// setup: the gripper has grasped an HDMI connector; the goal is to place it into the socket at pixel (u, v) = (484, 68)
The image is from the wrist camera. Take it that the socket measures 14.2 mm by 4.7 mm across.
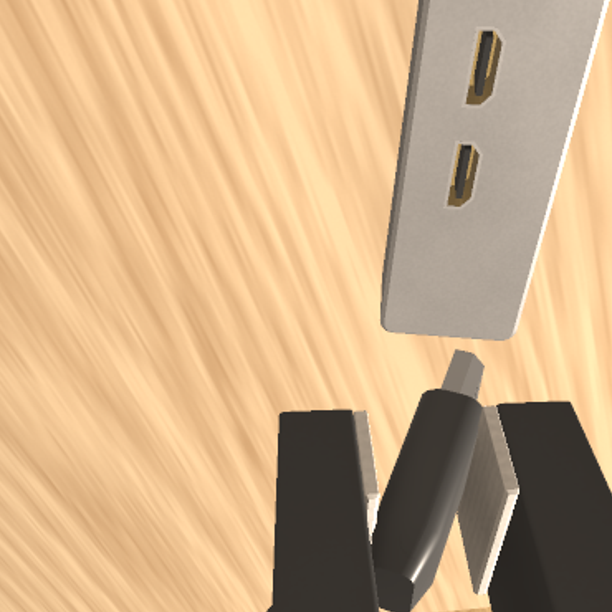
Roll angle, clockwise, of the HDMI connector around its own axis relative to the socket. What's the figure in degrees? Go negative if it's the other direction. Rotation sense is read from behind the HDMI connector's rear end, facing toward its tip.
-2.2
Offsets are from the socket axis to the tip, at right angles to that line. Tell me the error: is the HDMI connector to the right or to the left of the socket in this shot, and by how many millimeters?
To the left, 7 millimeters
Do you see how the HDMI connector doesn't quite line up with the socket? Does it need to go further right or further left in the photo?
It needs to go further right.
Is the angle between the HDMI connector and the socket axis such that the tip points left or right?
Right
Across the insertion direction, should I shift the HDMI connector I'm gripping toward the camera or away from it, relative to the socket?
I should shift it toward the camera.
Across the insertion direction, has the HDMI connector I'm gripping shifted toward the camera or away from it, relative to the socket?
It has shifted away from the camera.
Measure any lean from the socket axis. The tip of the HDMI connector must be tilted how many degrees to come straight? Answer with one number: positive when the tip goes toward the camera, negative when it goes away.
-8.1°
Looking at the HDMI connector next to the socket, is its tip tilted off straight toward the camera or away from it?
Its tip is tilted off toward the camera.
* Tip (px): [465, 381]
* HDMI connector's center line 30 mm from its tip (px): [405, 548]
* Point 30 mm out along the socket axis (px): [493, 141]
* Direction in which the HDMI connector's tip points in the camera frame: [0.40, -0.80, 0.45]
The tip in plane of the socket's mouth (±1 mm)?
No
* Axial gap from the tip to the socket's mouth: 75 mm
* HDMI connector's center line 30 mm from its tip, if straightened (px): [474, 535]
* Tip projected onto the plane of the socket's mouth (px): [452, 144]
